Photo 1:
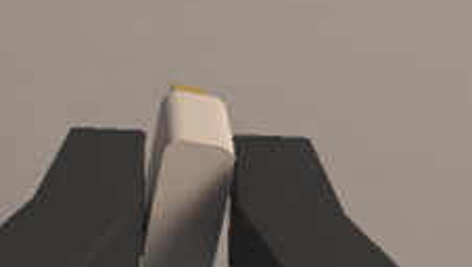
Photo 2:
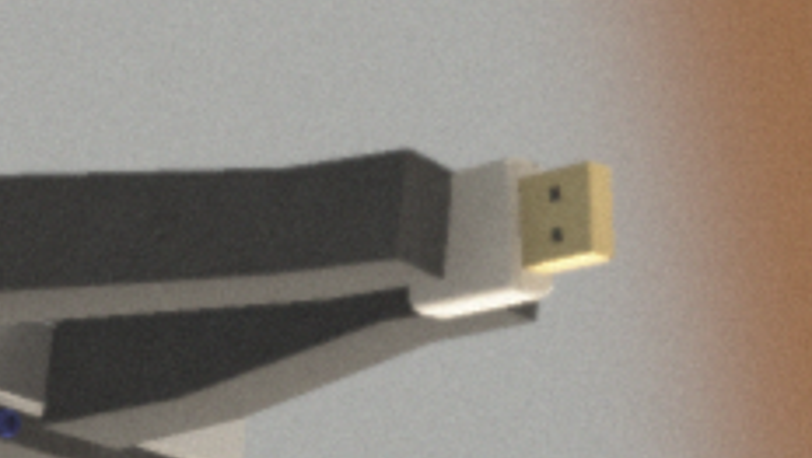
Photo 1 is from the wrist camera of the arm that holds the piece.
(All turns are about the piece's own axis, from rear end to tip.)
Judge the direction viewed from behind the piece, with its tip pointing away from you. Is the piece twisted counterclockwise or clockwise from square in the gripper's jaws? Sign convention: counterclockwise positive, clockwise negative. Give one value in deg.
-9
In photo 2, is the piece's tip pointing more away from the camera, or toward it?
Toward
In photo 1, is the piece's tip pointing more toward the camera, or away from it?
Away
